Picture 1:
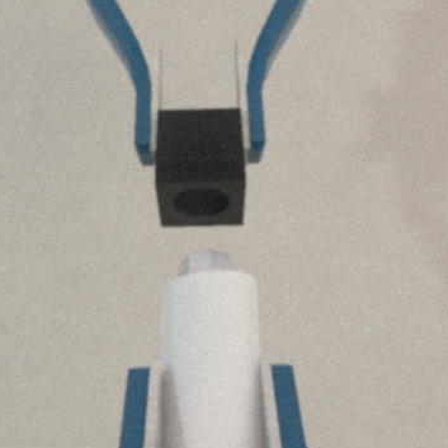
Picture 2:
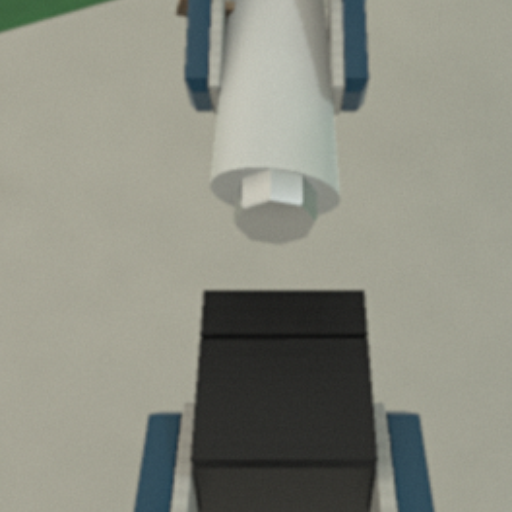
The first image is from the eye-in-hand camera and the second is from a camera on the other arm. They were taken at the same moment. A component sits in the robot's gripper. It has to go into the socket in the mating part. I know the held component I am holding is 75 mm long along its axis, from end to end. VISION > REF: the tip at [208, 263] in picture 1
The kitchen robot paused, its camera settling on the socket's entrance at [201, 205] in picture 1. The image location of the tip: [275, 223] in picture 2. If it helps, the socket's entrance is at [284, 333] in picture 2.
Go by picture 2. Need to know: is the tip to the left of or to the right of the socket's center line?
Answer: Left
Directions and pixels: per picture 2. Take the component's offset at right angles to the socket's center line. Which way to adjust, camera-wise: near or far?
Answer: Far.
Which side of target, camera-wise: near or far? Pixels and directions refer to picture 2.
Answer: Near.
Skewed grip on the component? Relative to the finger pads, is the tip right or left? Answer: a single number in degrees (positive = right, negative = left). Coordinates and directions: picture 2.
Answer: 0
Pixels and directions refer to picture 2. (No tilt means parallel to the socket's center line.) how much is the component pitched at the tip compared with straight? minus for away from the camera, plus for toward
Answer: -4°
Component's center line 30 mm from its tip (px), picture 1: [210, 397]
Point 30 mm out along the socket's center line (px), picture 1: [203, 320]
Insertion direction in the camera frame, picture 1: [-0.01, -0.76, 0.65]
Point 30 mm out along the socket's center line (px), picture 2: [284, 175]
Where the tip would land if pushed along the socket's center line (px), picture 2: [274, 322]
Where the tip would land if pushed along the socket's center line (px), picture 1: [206, 199]
